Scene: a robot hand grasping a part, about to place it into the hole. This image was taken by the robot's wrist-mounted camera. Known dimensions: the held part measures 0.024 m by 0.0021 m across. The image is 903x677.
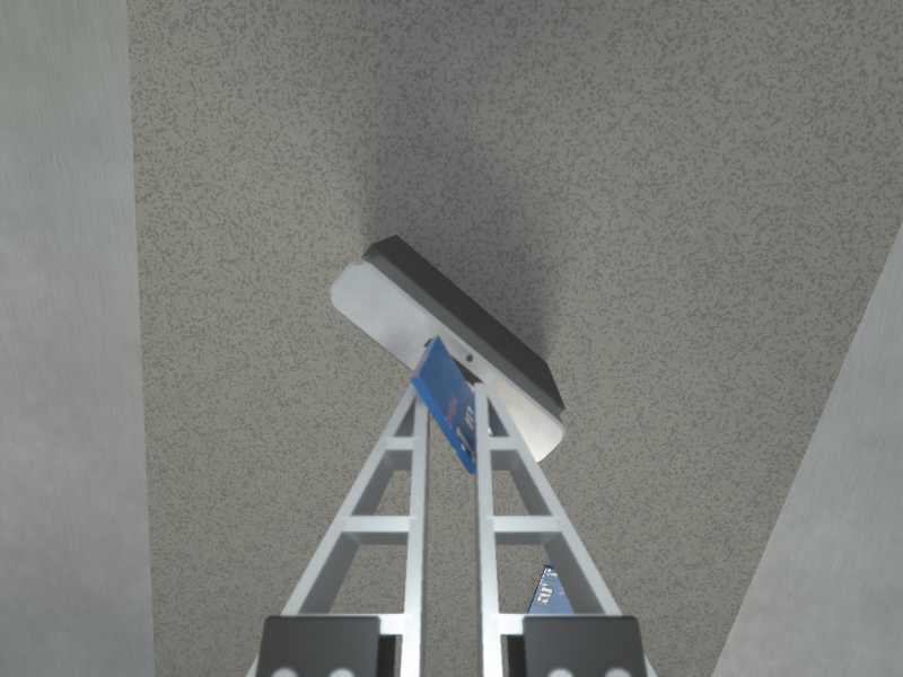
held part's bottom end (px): (457,374)
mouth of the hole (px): (459,368)
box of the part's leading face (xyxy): [431, 334, 483, 412]
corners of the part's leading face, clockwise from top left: (431,338), (438,334), (483,409), (476,412)
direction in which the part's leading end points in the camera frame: [0.10, -0.25, 0.96]
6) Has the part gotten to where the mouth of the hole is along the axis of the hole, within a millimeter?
no
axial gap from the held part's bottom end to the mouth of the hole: 10.7 mm
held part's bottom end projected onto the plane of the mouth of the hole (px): (459,361)
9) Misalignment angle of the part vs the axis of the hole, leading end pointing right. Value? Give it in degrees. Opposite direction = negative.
2
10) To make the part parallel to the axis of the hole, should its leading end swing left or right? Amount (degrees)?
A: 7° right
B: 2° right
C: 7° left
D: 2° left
D
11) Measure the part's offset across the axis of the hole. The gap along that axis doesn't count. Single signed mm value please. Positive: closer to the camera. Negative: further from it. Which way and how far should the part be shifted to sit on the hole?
-2.3
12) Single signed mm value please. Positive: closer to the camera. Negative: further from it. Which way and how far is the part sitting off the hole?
2.3
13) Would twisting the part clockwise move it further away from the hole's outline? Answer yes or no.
Yes
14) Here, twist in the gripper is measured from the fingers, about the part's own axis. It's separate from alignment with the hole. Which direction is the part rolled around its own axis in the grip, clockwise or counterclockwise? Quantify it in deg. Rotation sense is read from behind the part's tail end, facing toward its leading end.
counterclockwise, 31°
